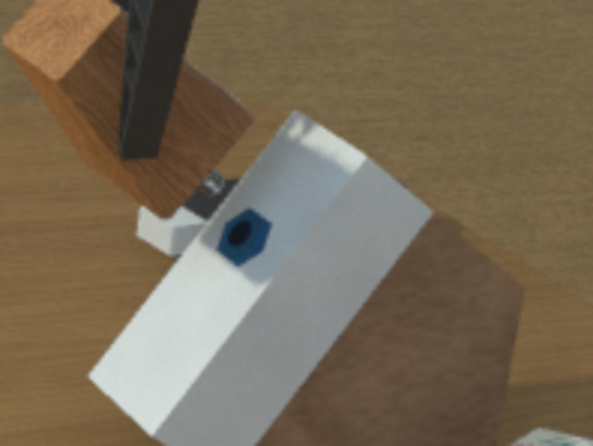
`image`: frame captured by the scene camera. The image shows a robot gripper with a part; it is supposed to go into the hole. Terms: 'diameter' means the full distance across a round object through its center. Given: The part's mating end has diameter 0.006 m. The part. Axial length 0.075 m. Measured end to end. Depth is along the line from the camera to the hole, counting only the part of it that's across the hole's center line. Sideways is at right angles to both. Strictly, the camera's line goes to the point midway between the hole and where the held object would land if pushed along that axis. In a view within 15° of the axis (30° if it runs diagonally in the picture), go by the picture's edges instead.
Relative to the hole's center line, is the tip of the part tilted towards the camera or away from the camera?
Away

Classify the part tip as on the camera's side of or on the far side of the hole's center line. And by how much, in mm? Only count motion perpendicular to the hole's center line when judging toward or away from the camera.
8 mm to the far side

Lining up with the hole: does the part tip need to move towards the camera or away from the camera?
Towards

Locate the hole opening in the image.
[239, 233]

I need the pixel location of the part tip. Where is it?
[214, 185]

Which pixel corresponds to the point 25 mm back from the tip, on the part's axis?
[166, 135]

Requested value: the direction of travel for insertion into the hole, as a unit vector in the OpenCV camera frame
[0.55, 0.50, 0.67]

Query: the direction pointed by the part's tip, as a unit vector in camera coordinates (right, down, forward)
[0.32, 0.47, 0.82]

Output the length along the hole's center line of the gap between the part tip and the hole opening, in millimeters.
9

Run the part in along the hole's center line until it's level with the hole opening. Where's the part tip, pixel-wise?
[237, 203]

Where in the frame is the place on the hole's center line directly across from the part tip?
[216, 215]
